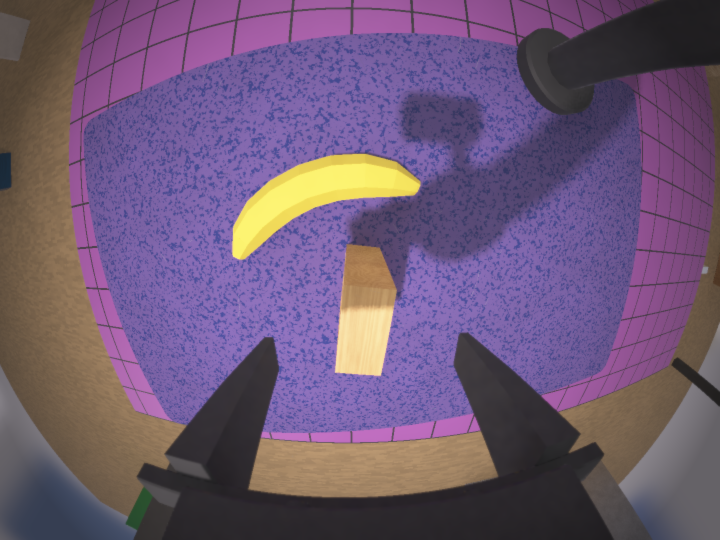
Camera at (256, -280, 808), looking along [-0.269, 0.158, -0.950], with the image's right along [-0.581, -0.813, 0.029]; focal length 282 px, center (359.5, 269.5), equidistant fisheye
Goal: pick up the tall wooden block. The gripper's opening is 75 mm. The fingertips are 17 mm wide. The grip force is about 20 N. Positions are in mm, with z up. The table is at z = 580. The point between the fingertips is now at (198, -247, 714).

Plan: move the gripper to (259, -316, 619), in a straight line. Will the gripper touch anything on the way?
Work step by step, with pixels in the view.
Path of the gripper's tip: (367, 353) to (391, 146)
Height above the table: 134 mm to 39 mm
Nothing is in the way.
Answer: No.
